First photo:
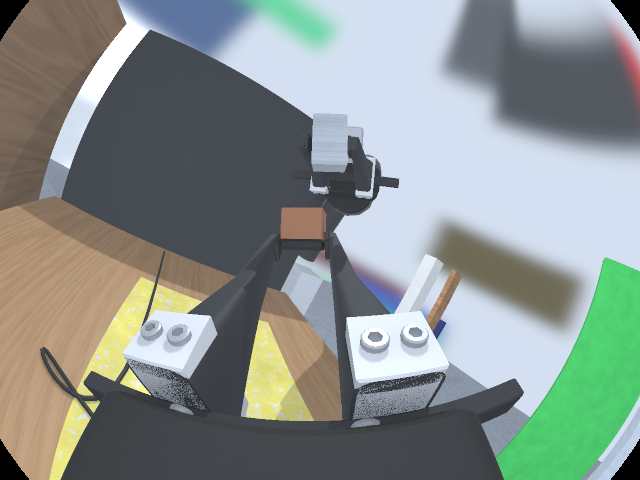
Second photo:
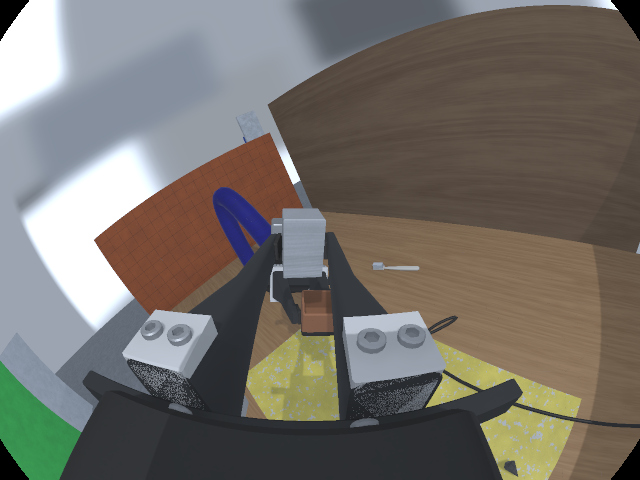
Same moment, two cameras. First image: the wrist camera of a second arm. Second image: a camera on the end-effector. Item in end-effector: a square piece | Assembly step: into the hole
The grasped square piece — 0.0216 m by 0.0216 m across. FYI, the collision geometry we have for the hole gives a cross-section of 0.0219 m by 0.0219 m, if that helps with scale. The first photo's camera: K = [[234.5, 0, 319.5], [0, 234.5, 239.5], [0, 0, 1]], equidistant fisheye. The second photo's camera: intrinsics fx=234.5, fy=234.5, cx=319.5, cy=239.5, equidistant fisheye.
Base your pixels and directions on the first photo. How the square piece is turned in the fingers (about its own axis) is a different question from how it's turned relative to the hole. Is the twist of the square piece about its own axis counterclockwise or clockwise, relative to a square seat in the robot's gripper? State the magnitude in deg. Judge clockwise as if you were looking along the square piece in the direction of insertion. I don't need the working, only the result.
Counterclockwise, 10 deg

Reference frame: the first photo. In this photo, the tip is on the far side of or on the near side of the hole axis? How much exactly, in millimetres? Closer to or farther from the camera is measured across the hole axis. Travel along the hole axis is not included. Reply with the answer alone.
Near side, 1 mm

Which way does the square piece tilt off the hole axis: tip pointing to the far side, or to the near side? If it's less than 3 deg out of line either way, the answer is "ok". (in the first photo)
Far side

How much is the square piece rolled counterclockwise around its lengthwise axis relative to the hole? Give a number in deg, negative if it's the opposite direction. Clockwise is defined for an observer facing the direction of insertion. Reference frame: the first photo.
5

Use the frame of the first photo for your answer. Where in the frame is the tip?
(329, 168)

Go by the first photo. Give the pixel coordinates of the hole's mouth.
(305, 211)

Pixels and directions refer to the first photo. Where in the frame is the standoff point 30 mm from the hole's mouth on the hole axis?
(306, 166)

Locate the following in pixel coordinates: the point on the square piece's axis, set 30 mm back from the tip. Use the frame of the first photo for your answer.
(330, 126)

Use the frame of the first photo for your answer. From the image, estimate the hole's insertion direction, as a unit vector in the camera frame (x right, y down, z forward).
[-0.02, 1.00, -0.06]

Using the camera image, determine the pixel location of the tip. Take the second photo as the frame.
(300, 268)

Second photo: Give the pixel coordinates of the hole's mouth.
(320, 301)

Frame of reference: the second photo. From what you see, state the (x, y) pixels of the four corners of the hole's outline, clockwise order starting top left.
(303, 290), (333, 291), (338, 313), (304, 313)

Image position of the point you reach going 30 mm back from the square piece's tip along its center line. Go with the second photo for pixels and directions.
(302, 221)

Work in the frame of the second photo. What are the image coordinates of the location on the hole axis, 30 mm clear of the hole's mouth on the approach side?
(324, 266)

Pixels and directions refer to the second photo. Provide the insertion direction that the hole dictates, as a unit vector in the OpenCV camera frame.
[-0.09, 0.87, 0.49]

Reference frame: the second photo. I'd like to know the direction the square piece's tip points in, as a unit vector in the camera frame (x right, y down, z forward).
[-0.06, 0.92, 0.38]

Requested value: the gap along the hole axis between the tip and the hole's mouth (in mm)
28 mm

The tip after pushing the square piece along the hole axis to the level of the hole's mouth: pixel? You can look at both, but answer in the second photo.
(298, 302)

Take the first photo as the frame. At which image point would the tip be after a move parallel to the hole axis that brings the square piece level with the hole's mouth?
(328, 211)
